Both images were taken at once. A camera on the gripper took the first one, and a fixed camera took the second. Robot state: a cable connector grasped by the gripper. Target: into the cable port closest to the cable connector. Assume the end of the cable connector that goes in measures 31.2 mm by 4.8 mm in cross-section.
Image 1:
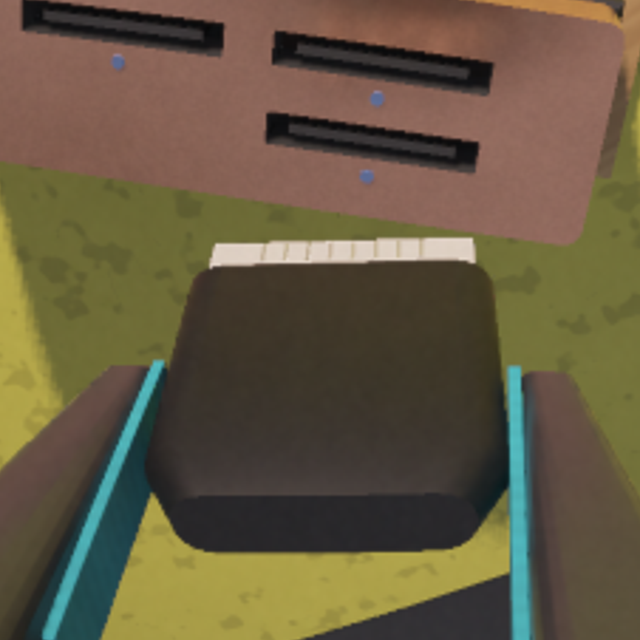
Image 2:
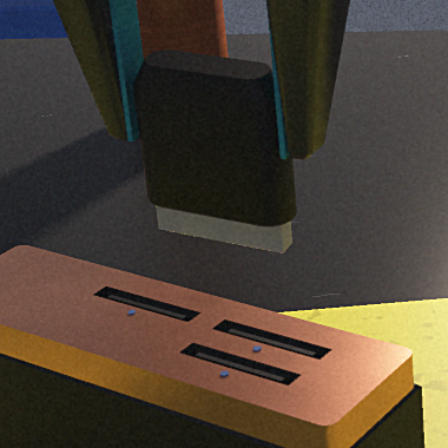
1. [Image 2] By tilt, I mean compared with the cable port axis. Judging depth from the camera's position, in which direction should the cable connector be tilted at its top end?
Away from the camera's position
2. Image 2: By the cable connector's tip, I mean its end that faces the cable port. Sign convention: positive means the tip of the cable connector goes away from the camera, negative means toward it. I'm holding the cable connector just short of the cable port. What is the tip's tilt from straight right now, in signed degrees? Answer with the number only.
6
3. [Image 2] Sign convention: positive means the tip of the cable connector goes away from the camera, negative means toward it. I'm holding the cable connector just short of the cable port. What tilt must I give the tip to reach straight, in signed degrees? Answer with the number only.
-6
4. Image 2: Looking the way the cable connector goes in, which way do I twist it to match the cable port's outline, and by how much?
Clockwise, 9°
